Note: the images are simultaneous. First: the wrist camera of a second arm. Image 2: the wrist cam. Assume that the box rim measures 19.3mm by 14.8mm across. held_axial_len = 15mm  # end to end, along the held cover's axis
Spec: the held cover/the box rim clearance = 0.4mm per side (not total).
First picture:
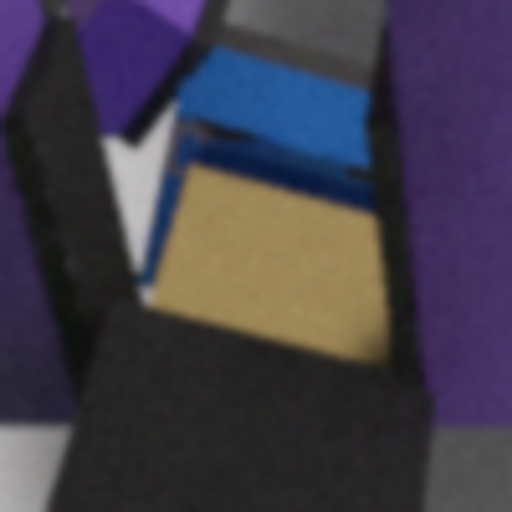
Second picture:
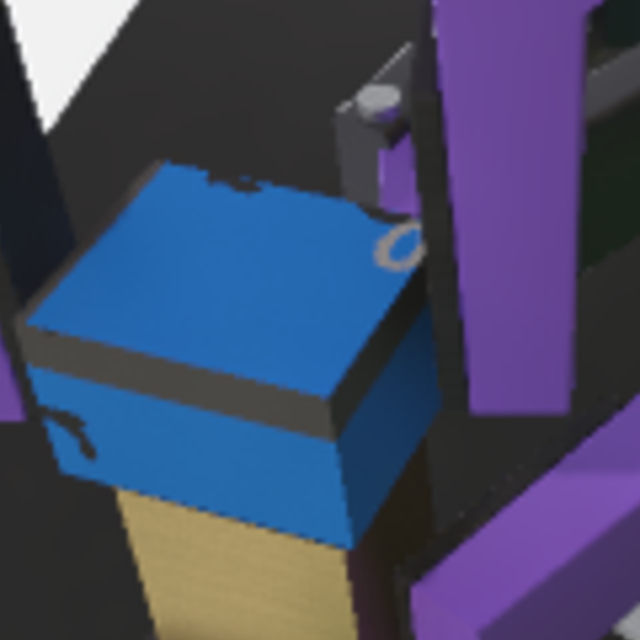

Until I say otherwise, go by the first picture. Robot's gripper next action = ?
It's lined up and straight, so guide it straight on.

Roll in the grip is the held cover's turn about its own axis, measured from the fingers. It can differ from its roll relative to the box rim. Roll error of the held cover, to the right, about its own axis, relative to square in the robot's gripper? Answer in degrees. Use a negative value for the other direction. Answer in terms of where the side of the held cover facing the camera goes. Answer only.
-20

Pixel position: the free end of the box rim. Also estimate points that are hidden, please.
(288, 264)

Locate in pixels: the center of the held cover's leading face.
(292, 242)

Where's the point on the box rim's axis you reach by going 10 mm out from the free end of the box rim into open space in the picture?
(302, 196)

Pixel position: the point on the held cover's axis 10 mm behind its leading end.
(308, 175)

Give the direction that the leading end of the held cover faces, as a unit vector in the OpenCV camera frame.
[0.00, 0.69, -0.72]

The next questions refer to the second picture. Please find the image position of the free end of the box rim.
(271, 453)

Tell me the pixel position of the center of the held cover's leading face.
(266, 424)

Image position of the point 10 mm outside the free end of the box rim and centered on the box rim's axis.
(252, 358)

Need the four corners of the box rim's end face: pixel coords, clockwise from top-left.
(207, 365), (423, 419), (342, 550), (115, 488)

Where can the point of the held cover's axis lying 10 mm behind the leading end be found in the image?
(246, 326)

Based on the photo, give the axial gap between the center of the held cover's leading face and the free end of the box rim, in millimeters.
3.1

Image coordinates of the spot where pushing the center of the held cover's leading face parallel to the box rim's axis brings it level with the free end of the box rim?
(272, 452)

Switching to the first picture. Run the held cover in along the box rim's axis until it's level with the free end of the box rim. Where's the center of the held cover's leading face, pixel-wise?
(288, 264)
